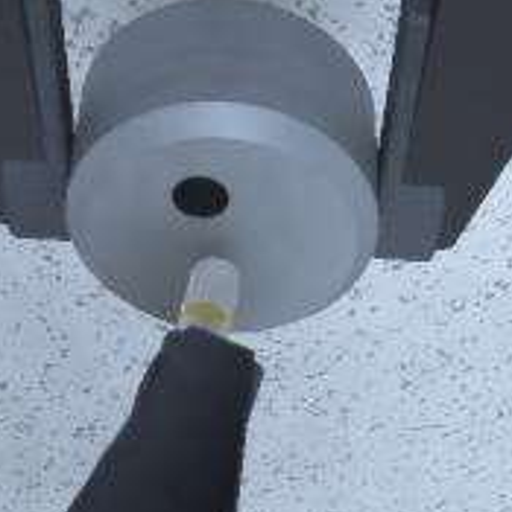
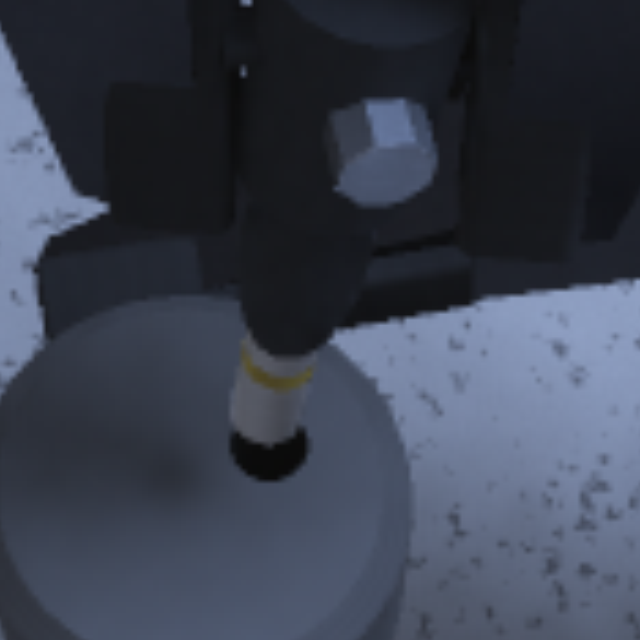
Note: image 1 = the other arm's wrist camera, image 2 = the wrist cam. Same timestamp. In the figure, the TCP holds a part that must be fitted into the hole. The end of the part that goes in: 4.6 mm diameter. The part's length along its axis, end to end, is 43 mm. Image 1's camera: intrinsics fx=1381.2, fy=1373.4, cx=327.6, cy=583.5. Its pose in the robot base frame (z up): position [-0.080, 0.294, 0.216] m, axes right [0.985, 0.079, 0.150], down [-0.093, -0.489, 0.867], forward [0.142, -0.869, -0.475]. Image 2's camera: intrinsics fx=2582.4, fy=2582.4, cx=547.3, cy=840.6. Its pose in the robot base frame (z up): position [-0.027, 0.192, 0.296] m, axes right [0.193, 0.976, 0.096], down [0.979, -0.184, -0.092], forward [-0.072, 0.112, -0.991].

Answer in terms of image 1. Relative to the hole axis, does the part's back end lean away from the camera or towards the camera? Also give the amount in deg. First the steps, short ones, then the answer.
Leading end at (216, 277)
10 mm back along its center line: (197, 347)
If it were straight, that would be at (211, 362)
The difference has a component of 11.9 px towards the camera
At about 7.56 px/mm, that's 11.9 / 7.56 = 1.6 mm
Its back end leans asin(1.6 / 10) = 9° that way, so its leading end points away from the camera
Final answer: towards, 9°
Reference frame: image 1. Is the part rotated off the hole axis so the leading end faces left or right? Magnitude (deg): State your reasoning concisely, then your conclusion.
Leading end at (216, 277)
10 mm back along its center line: (197, 347)
If it were straight, that would be at (211, 362)
The difference has a component of 15.1 px left
At about 11.66 px/mm, that's 15.1 / 11.66 = 1.3 mm
Its back end leans asin(1.3 / 10) = 7° that way, so its leading end points right
Final answer: right, 7°
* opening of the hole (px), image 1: (200, 197)
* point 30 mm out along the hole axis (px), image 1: (182, 455)
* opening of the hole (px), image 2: (269, 444)
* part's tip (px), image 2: (265, 415)
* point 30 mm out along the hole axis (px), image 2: (263, 239)
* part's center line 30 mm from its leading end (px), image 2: (334, 121)
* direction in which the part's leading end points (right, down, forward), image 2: [-0.22, 0.39, 0.89]
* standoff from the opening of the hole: 9.5 mm
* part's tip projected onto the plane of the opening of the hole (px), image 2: (266, 472)
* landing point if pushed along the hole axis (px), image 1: (221, 203)
